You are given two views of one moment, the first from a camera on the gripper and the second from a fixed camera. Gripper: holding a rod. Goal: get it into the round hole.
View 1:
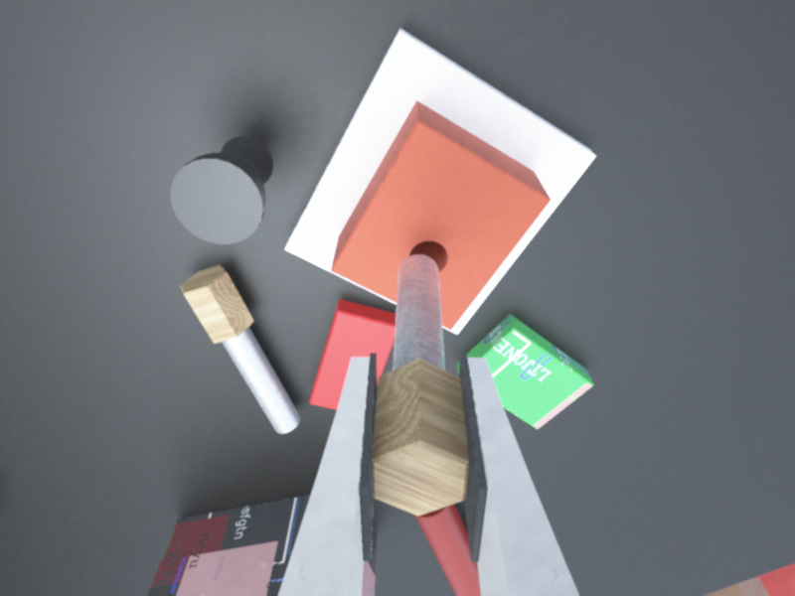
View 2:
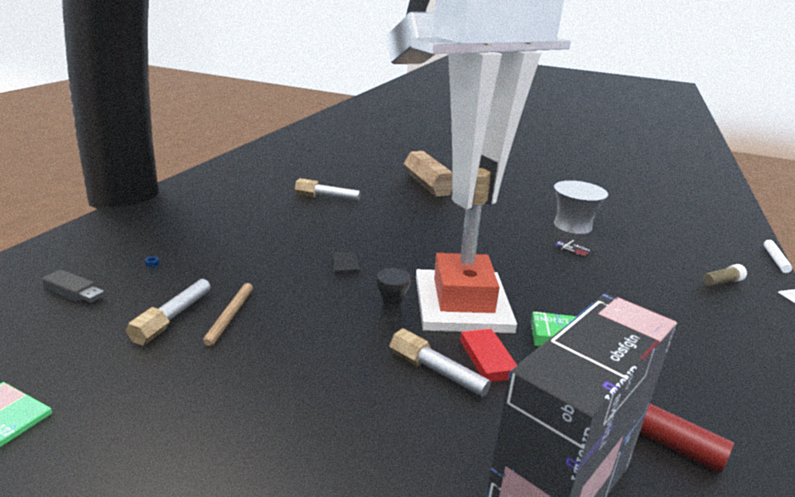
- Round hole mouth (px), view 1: (428, 258)
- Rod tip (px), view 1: (418, 272)
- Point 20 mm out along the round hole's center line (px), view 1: (431, 294)
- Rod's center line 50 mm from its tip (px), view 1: (418, 395)
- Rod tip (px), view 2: (467, 261)
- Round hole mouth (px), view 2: (470, 273)
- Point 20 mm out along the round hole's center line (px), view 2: (473, 250)
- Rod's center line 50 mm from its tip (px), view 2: (474, 200)
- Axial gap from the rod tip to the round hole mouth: 11 mm
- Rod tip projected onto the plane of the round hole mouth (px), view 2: (465, 273)
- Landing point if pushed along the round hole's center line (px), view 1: (417, 254)
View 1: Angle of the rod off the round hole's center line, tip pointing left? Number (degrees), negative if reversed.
-1
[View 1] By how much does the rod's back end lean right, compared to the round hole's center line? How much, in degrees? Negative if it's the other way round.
-1
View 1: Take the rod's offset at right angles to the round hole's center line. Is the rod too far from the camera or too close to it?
Too close to the camera, by 1 mm.
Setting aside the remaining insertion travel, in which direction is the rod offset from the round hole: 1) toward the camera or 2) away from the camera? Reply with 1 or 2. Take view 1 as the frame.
1
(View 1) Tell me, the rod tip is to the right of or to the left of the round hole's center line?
Left
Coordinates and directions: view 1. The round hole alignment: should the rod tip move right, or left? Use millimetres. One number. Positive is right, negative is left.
3
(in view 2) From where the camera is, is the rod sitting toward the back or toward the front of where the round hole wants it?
front
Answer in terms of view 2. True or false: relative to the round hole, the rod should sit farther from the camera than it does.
True
